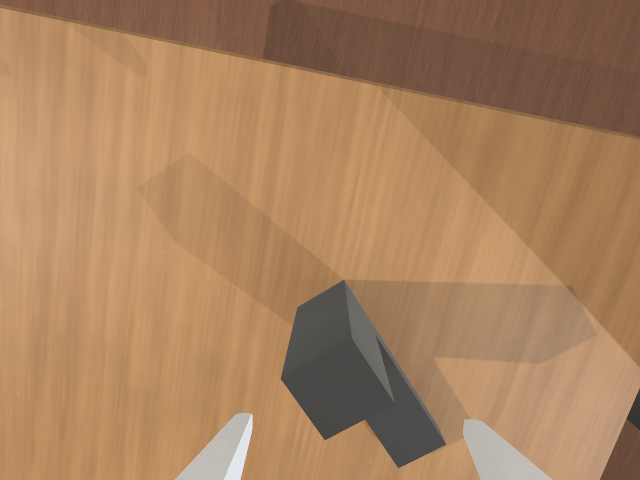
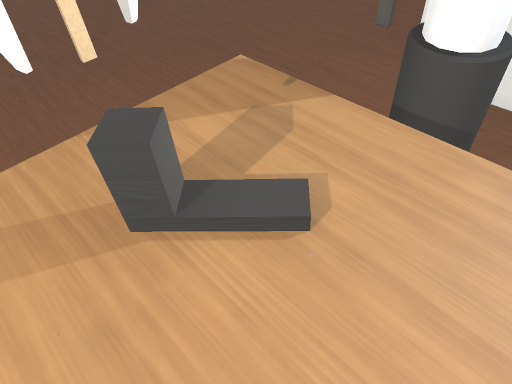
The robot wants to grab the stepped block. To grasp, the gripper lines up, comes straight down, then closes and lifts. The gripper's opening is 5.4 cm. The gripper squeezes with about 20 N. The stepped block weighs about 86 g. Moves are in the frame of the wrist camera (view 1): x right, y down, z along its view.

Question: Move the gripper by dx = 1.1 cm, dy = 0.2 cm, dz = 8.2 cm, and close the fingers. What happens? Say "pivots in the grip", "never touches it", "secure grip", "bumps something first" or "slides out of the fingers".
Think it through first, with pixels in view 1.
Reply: Open fingertips: (307, 336) and (416, 339)
Their height above the table: 2.3 cm
Way in: a finger hits the stepped block at (294, 397).
Answer: bumps something first

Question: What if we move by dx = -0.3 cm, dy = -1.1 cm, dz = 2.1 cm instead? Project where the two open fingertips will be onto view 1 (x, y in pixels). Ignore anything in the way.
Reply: (257, 352) and (428, 356)

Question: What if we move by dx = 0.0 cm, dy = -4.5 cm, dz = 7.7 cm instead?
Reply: (283, 243) and (396, 245)
